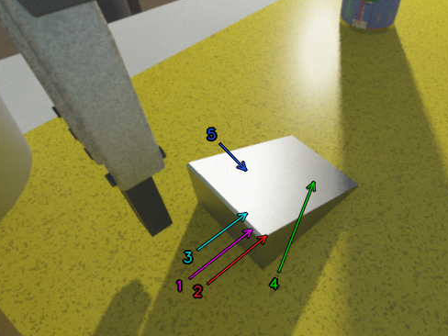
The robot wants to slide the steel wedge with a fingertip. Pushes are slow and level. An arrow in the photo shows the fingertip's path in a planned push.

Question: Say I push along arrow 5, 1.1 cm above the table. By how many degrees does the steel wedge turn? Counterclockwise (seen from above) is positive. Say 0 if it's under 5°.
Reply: 0
